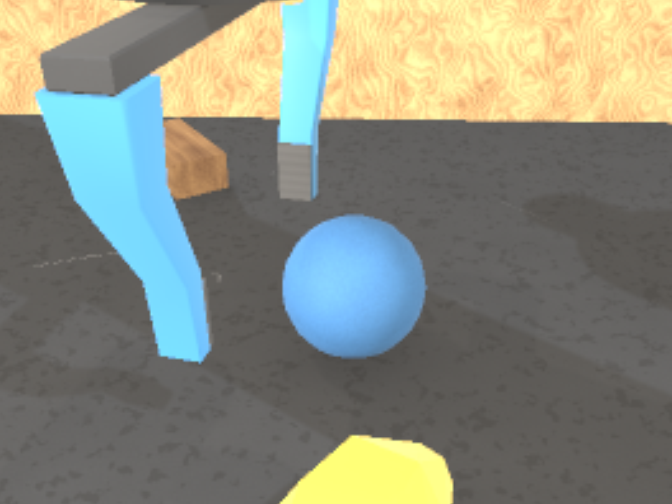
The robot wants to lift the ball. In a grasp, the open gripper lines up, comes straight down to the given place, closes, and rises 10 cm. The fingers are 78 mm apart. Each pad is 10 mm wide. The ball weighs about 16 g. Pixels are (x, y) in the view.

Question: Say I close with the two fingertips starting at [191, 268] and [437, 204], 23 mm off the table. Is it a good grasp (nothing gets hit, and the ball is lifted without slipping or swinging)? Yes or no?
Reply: No
